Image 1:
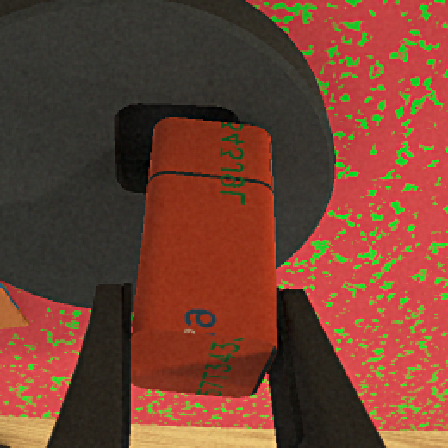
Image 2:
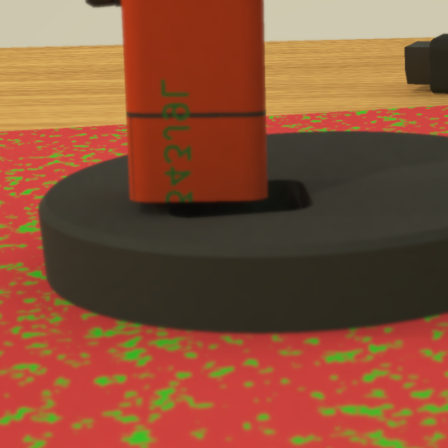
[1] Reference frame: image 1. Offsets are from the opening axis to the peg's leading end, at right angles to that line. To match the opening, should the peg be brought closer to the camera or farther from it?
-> Closer
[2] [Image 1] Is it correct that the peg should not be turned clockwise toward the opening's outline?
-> Yes
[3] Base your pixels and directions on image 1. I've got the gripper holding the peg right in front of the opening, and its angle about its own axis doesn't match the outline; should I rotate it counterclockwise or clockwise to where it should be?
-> Rotate it 2° counterclockwise.
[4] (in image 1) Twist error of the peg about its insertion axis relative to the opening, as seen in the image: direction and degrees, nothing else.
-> clockwise 2°
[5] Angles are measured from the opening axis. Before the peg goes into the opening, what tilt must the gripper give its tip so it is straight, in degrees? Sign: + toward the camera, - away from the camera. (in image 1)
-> -4°
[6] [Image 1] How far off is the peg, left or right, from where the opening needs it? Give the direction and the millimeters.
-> 6.3 mm right
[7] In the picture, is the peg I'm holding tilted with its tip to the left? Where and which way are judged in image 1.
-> No
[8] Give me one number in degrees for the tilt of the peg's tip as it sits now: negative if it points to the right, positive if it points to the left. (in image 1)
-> -3°
